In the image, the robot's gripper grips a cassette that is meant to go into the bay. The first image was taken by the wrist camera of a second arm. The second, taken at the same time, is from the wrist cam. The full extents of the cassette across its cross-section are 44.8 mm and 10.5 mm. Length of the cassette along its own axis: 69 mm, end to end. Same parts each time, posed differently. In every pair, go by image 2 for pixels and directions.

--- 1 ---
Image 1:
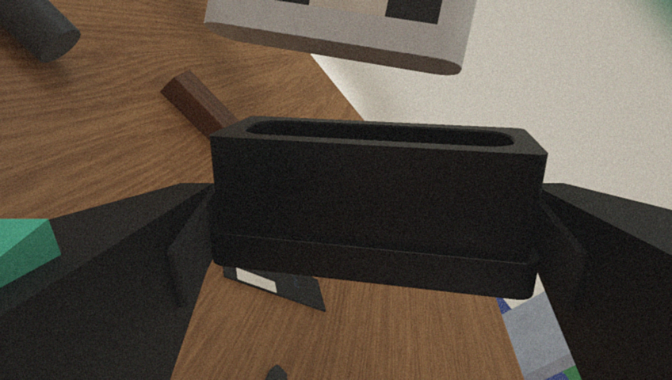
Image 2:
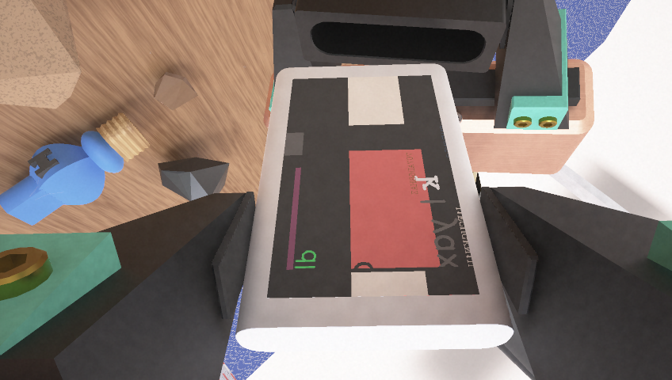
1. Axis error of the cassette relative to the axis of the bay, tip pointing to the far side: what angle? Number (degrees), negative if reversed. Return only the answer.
18.2
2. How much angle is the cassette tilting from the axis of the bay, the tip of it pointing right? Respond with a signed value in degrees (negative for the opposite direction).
-6.9
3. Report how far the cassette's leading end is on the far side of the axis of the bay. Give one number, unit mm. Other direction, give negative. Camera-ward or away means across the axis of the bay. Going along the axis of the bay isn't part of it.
0
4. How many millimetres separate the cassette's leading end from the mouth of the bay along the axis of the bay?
14 mm

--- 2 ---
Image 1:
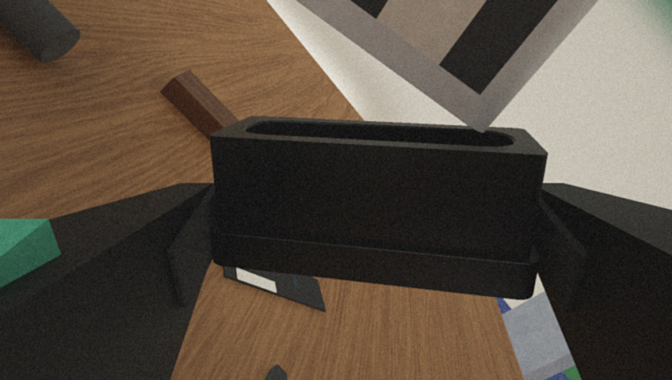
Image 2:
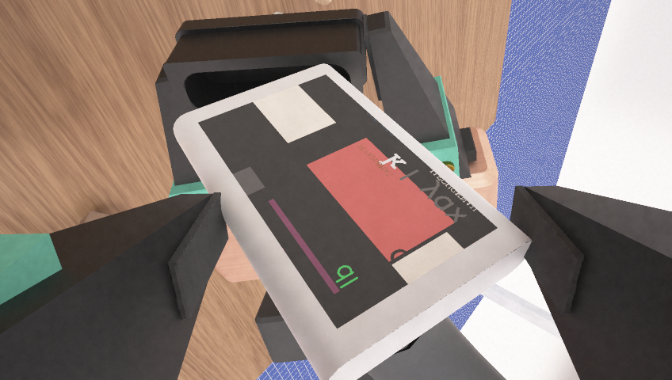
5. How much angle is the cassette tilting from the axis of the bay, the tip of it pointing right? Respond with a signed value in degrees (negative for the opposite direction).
-32.3
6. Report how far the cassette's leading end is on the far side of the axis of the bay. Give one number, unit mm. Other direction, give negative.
-4
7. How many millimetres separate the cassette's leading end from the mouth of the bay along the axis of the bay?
13 mm

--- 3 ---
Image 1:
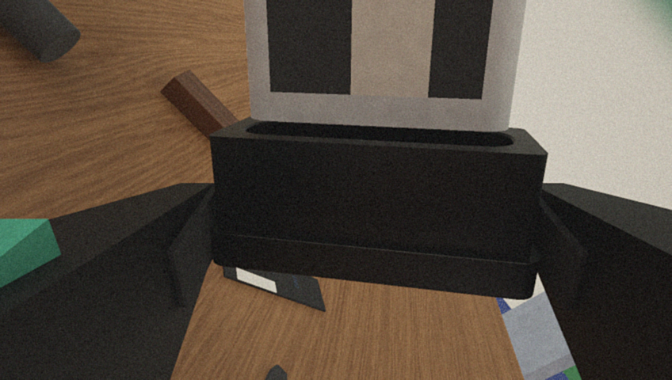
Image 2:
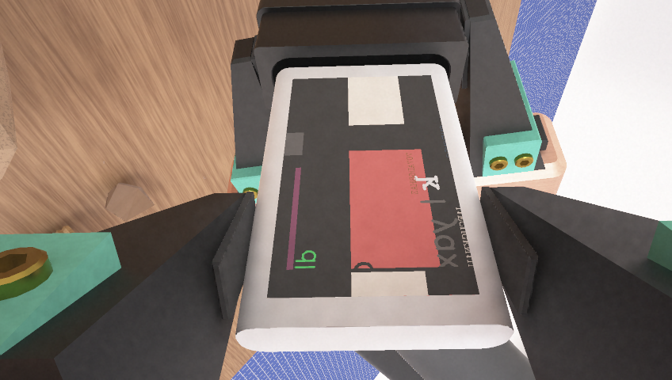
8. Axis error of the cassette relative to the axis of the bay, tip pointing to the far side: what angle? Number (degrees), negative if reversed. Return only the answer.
0.0
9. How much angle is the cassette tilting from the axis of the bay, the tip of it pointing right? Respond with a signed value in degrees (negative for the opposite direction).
0.0
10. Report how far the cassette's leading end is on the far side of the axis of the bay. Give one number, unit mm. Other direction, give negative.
0
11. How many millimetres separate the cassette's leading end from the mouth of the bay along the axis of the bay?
2 mm

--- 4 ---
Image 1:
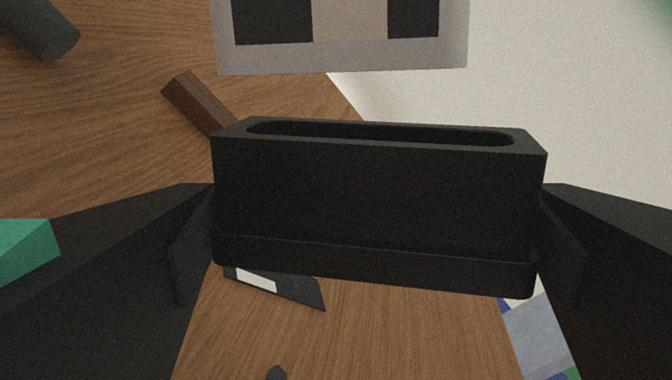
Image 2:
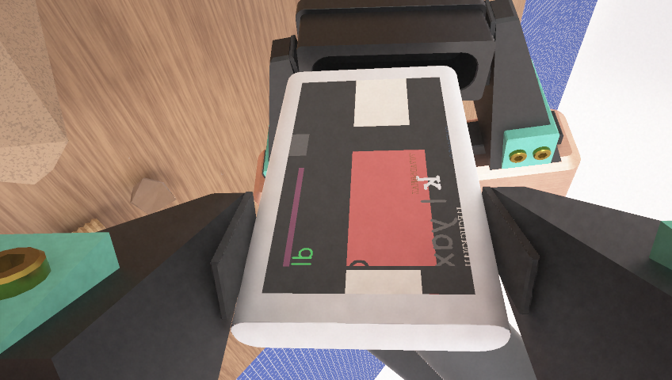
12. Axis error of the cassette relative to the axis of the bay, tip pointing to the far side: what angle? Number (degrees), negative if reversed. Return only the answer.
1.8
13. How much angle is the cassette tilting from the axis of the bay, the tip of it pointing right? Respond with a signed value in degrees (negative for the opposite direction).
2.9
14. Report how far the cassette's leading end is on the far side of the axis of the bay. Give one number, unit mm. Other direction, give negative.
-5
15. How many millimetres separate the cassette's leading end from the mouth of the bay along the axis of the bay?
10 mm

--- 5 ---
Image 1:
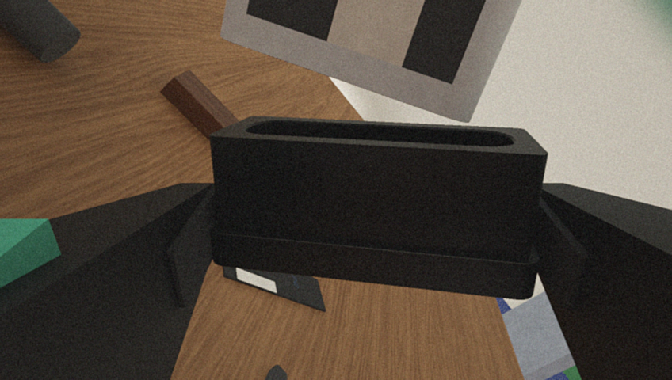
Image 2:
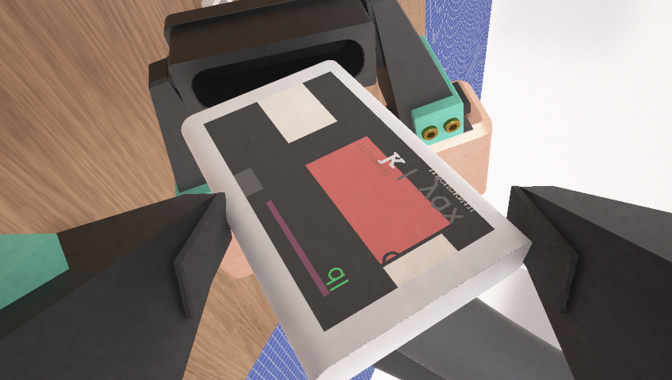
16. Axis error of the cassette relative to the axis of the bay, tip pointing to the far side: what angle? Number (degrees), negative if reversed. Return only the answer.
0.6
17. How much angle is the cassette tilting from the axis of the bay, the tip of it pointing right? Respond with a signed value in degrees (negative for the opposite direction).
-16.8
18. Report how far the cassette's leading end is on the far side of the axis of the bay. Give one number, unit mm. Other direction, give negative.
1
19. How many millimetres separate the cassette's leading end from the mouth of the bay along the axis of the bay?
9 mm

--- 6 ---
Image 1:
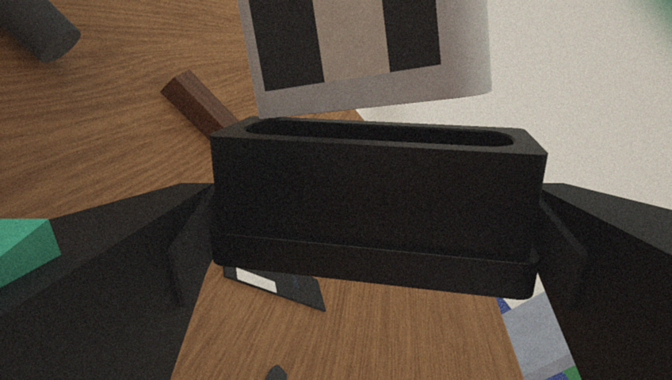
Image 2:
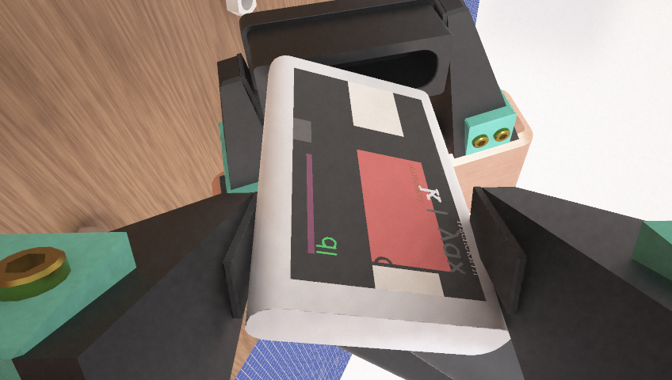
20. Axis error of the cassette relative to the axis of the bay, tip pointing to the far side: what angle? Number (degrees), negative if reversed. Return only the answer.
7.0
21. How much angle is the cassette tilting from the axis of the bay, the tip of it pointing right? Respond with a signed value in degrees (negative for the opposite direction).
8.0
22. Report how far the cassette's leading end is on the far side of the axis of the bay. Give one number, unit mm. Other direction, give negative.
-2
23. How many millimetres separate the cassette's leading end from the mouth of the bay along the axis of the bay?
4 mm
